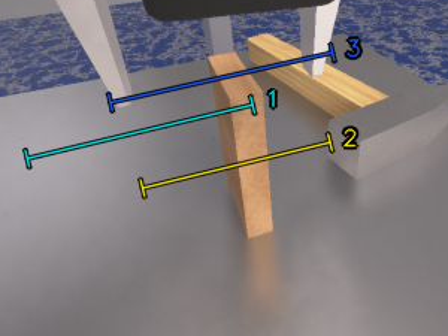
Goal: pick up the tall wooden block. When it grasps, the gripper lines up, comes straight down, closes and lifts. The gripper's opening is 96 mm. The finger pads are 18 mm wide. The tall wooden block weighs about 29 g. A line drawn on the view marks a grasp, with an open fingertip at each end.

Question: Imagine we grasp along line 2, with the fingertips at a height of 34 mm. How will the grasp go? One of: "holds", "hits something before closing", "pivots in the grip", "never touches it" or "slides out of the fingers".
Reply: holds
